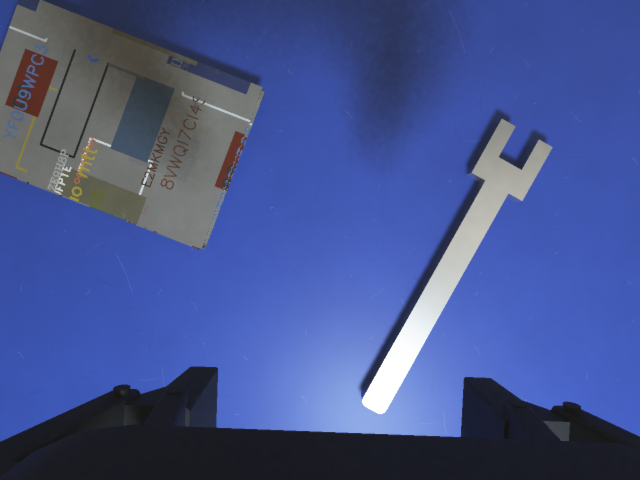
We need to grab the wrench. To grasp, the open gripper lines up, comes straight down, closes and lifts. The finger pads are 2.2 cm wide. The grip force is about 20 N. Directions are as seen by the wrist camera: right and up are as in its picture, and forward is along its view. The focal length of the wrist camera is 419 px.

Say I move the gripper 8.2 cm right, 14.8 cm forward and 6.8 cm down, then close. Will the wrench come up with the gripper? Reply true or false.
false

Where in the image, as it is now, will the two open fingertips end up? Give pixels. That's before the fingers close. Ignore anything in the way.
[385, 415] and [507, 419]
